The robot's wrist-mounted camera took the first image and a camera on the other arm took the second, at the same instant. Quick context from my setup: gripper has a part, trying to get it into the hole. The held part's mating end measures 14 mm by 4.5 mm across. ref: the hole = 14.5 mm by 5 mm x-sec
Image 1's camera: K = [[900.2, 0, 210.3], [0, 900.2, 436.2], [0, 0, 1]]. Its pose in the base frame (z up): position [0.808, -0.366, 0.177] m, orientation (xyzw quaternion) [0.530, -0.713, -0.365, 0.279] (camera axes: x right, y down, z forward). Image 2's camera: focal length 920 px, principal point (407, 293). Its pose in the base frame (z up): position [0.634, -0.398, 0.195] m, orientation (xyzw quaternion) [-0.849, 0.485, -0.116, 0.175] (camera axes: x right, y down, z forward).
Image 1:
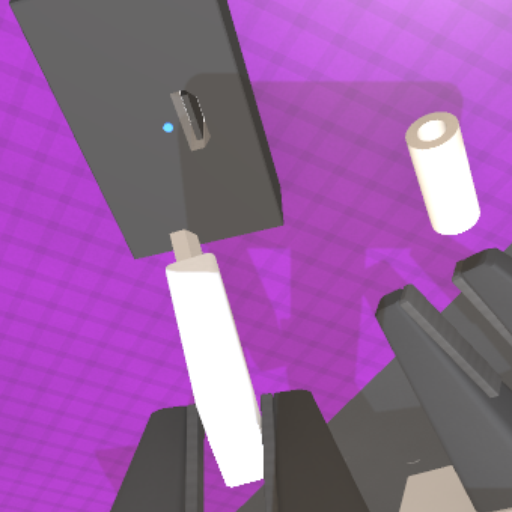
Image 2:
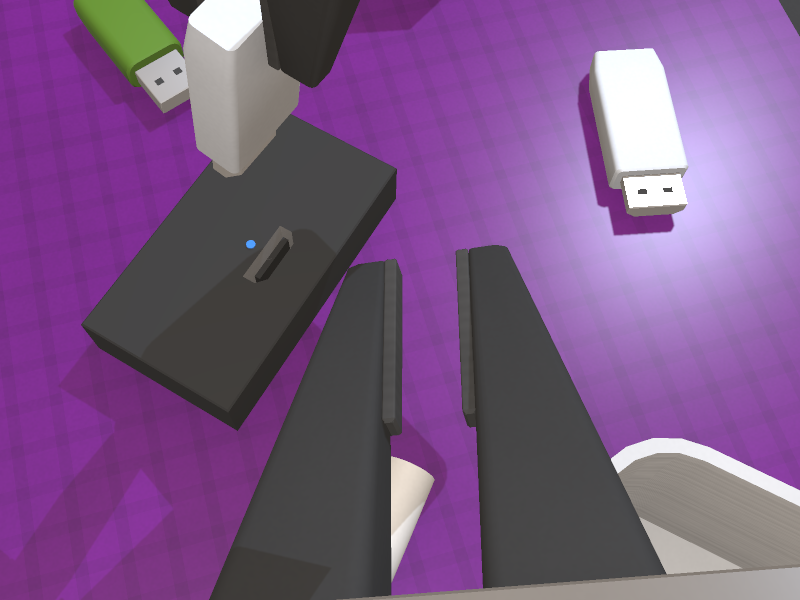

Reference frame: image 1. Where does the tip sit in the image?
(190, 257)
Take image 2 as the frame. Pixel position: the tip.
(248, 148)
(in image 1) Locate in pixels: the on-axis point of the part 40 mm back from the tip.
(235, 431)
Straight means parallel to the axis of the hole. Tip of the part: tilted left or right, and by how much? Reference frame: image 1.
Left by 10°
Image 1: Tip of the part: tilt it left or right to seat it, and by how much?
Right by 10°
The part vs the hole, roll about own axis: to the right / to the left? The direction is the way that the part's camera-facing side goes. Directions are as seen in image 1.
right
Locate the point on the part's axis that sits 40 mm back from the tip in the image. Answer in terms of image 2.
(246, 18)
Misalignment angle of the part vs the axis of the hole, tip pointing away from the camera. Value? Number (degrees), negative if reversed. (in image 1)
1
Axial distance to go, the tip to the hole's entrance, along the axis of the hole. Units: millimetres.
41.6 mm
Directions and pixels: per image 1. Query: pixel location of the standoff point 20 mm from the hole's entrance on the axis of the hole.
(192, 182)
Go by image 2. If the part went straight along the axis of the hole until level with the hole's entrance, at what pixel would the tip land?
(273, 253)
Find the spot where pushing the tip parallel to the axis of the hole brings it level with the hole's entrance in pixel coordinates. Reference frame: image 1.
(191, 117)
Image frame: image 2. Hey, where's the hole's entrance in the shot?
(271, 256)
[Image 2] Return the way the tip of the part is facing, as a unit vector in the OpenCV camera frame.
[-0.16, 0.29, 0.94]
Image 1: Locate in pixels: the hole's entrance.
(192, 120)
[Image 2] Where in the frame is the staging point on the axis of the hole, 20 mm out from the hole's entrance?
(260, 211)
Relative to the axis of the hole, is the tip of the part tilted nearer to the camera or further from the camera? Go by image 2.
further
